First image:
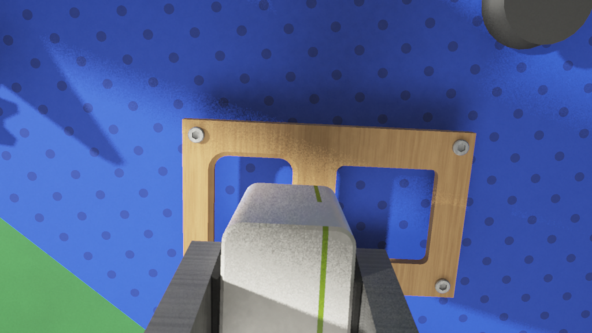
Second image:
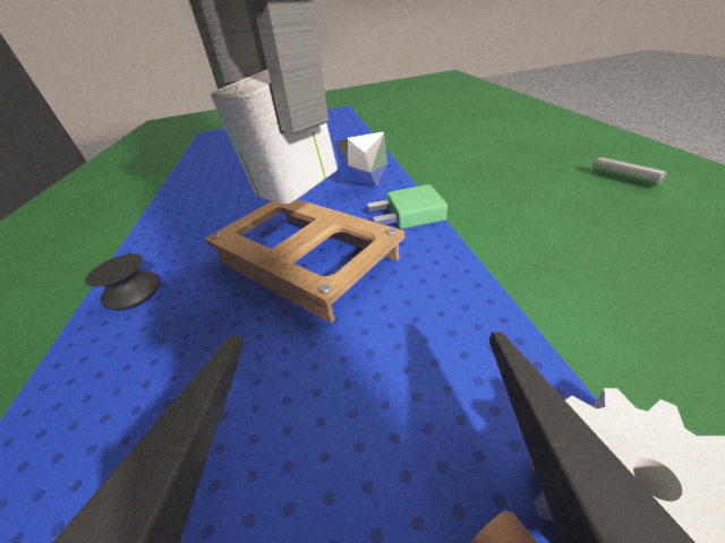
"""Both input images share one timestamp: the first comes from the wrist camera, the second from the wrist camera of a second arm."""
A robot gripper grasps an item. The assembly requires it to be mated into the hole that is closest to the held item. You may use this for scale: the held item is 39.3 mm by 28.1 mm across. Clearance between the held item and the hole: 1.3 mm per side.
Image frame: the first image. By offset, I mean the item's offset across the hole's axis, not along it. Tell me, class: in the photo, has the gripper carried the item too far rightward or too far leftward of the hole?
It has carried it too far rightward.
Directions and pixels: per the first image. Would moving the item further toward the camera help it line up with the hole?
No
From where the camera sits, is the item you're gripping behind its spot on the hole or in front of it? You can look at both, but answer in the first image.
In front
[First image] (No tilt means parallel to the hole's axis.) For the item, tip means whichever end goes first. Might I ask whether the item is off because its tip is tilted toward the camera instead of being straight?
No
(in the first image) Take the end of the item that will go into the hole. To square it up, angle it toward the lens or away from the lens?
Toward the lens
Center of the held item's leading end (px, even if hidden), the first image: (288, 245)
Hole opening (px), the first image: (251, 210)
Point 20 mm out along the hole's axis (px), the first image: (246, 228)
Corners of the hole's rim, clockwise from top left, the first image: (213, 156), (293, 159), (288, 261), (212, 258)
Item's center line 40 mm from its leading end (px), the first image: (286, 299)
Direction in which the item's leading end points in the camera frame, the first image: [-0.01, -0.15, 0.99]
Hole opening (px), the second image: (332, 247)
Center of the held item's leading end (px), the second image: (297, 181)
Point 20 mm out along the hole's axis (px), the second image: (326, 217)
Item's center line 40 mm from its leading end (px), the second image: (268, 99)
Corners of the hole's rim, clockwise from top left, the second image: (288, 258), (337, 223), (375, 236), (327, 276)
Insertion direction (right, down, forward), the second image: [0.12, 0.76, 0.64]
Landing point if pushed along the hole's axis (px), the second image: (312, 241)
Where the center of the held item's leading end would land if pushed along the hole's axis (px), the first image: (290, 207)
